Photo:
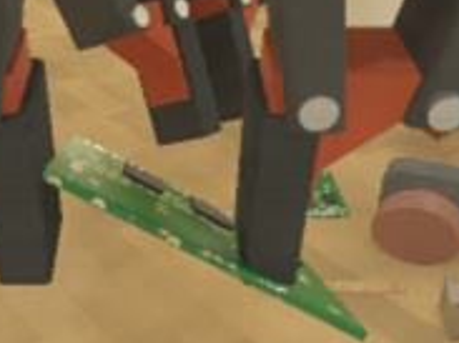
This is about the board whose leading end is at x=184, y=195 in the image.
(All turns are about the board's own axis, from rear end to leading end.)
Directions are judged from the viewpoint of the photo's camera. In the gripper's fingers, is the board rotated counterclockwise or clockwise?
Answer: clockwise
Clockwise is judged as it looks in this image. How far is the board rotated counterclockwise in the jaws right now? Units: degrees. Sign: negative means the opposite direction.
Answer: -28
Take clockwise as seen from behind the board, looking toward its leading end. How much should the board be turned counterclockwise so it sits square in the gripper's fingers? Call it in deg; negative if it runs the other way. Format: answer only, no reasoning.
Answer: 28
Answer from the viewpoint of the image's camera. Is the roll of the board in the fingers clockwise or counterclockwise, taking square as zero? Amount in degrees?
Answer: 28° clockwise
